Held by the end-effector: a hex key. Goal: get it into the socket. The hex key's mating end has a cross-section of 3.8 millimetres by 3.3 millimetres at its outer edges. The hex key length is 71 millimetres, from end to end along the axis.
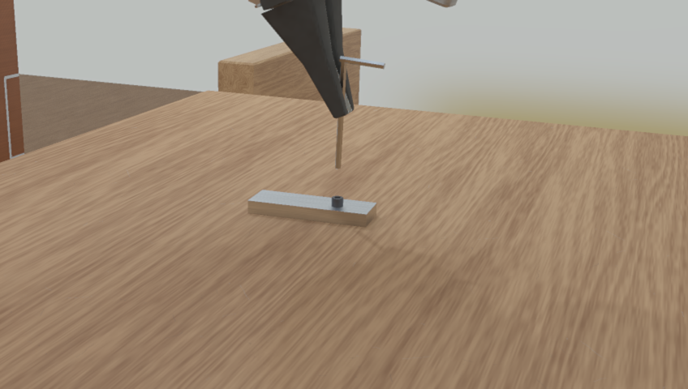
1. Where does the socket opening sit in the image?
(337, 197)

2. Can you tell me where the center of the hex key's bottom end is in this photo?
(337, 168)

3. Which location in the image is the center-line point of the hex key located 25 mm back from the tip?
(339, 130)

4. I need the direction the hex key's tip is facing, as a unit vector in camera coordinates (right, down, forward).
[-0.05, 0.88, 0.47]

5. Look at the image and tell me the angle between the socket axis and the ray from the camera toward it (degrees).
73.3

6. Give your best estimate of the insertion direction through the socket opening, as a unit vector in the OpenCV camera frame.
[-0.03, 0.96, 0.29]

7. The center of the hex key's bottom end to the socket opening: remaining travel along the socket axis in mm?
18.6 mm

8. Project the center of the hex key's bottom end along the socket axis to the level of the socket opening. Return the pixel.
(336, 197)

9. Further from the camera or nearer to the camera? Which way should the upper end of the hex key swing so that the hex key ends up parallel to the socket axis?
further

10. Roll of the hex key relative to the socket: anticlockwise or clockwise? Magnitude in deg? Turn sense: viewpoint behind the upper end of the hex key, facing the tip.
Can't tell exactly from this view: somewhere between 16.0 deg clockwise and 58.0 deg anticlockwise. I'd look again from closer, or from another side.

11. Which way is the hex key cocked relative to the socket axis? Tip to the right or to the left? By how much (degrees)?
1.3 deg left
